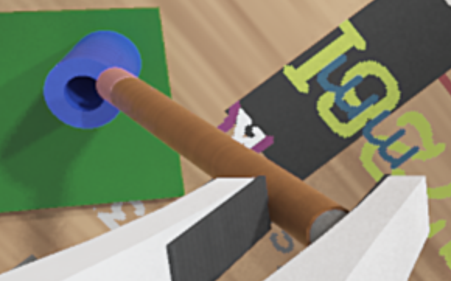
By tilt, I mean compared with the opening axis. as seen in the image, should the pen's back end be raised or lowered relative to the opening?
it should be raised.
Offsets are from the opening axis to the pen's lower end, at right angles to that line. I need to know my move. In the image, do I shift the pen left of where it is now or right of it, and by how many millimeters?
Left of it, 7 mm
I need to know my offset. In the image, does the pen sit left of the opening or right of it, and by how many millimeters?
Right of it, 7 mm
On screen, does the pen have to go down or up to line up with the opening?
Down
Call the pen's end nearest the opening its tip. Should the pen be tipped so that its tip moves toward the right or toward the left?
Its tip should move toward the right.
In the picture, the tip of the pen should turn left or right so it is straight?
right
